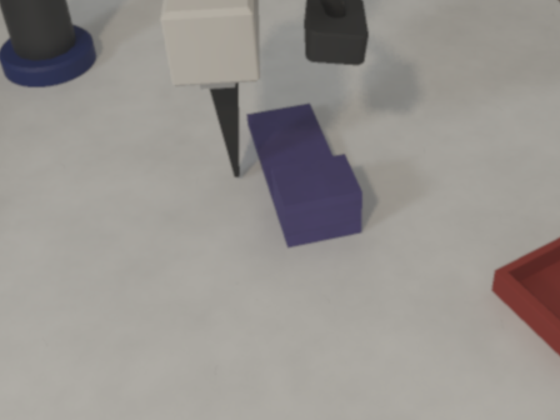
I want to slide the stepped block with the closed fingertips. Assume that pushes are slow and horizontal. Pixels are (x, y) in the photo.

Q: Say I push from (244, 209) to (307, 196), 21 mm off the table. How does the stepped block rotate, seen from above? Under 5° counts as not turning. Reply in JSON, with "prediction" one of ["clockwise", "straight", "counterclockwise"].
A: {"prediction": "counterclockwise"}
